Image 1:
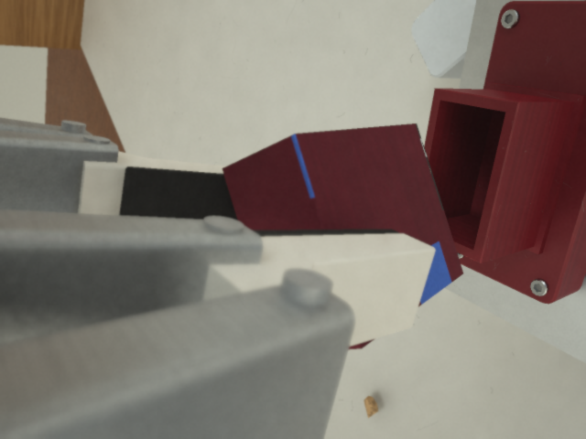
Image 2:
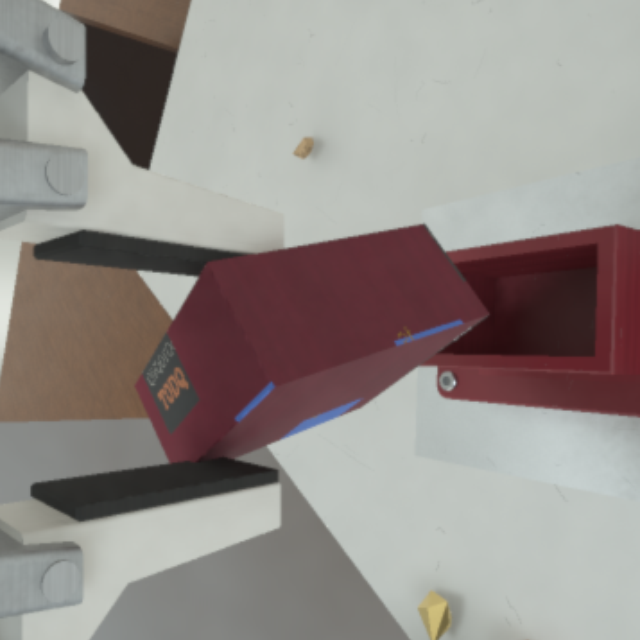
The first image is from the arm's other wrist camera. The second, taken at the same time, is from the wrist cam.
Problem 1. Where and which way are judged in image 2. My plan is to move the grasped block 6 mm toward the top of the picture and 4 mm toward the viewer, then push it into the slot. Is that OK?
No. Swing the grasped block's tail end 15° toward the top of the picture and 4° away from the viewer, pivoting on its leading end. Turn it 30° clockwise, as seen from its tail end. Then make that move, and slide it straight in.

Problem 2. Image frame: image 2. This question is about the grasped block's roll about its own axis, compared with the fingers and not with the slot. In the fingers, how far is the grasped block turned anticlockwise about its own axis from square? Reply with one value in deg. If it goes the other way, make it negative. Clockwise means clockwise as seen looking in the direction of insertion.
31

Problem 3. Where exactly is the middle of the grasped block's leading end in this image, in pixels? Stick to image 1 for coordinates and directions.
(405, 208)

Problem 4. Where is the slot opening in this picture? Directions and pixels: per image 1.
(456, 174)

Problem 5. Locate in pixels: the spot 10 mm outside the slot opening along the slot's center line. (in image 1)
(434, 177)

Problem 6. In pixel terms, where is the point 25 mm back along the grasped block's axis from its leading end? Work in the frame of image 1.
(353, 227)

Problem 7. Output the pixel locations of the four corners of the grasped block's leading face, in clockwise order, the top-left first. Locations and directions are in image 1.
(351, 149), (417, 123), (464, 273), (393, 285)

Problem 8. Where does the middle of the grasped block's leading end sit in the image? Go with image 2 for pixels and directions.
(390, 324)

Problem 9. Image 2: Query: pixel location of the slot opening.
(498, 305)

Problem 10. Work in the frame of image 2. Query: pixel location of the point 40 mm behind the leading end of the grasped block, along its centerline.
(230, 373)

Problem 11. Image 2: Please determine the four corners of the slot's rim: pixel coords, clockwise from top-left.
(424, 266), (598, 242), (595, 357), (422, 353)

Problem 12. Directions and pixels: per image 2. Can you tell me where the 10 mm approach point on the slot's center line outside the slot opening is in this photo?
(468, 302)

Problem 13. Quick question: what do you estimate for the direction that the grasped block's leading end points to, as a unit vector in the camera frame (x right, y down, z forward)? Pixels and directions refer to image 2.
[0.82, -0.23, 0.52]

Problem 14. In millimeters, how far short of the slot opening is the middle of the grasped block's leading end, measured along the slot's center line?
27 mm

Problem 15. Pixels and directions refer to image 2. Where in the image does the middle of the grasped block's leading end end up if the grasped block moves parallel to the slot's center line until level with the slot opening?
(476, 331)

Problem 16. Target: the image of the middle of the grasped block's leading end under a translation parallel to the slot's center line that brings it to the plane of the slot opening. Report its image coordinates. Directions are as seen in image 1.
(468, 196)

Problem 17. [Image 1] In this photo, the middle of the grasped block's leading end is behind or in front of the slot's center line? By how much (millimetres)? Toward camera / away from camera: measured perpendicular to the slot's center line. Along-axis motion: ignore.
In front, 3 mm

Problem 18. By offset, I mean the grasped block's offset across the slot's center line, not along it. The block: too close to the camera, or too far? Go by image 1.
Too close
